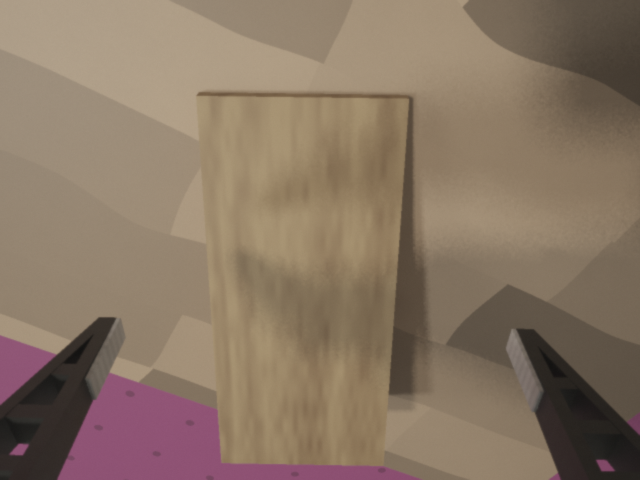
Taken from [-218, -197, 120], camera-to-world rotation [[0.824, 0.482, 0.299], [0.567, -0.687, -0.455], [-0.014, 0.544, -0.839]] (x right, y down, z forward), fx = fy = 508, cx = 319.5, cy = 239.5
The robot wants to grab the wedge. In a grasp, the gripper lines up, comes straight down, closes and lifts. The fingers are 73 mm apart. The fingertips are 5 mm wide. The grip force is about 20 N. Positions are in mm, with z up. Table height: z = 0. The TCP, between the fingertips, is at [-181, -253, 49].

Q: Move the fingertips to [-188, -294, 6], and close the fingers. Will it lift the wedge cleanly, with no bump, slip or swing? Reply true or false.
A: false

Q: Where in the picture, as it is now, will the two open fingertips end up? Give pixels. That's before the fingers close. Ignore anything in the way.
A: [96, 302] and [347, 309]

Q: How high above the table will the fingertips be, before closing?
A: 6 mm
